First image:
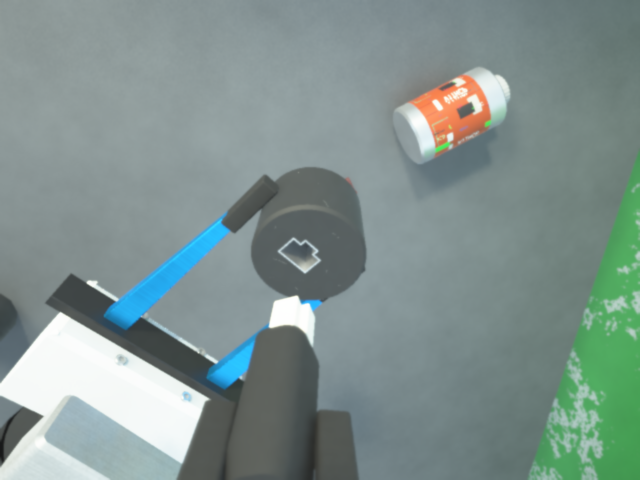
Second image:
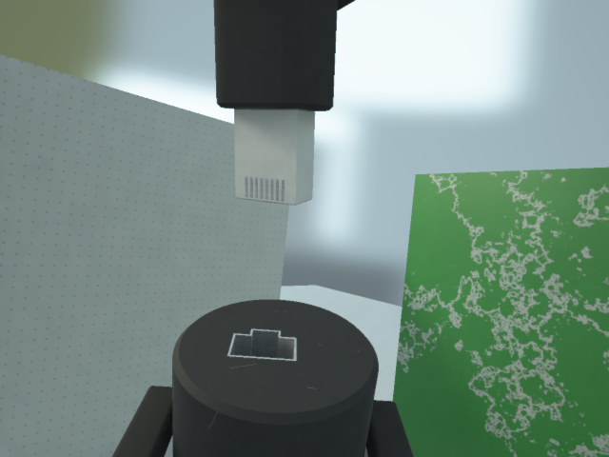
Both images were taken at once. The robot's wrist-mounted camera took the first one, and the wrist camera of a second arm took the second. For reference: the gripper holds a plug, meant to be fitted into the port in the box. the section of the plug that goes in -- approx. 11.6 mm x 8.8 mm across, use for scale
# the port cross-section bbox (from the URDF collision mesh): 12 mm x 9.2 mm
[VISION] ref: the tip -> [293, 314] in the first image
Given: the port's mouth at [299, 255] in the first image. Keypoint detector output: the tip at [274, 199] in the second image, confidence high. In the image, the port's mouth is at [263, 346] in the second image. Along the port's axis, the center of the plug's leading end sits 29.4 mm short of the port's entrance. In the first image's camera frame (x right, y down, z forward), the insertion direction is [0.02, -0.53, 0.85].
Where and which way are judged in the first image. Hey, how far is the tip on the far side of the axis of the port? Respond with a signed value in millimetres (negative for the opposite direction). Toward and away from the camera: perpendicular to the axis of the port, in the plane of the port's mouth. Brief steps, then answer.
The first image: tip at [293, 314], port at [299, 255]
The second image: tip at [274, 199], port at [263, 346]
Let g be the gap along the axis, d the offset away from the first image's camera, and s the offset to the right in the first image
s ≈ 0.1 mm
In the first image it looks 16.7 mm out along the axis: 0.57 g + 0.82 d = 16.7
In the second image it looks 24.6 mm out along the axis: 0.83 g - 0.44 d + 0.33 s = 24.6
Solving: g = 29.5 mm, d = -0.2 mm
Answer: -0.2
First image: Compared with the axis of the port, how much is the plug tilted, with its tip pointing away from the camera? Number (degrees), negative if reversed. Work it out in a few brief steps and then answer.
If it were straight, the plug would be seen about 43° from end-on
It's seen about 39° from end-on
Its tail end leans 43 - 39 = 4° towards the camera, so its tip points away from the camera
Answer: 4
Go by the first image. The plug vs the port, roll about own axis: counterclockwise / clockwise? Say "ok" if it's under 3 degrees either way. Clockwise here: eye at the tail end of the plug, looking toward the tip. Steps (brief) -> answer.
Across its tip, its midline runs from [278, 318] to [308, 311]
Matched to the port, that would run from [282, 323] to [304, 305]
So it's rolled about 27° clockwise
Answer: clockwise
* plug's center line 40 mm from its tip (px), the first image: [274, 442]
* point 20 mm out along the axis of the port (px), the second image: [270, 250]
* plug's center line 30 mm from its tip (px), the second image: [275, 8]
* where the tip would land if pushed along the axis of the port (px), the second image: [263, 346]
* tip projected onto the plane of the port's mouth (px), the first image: [299, 255]
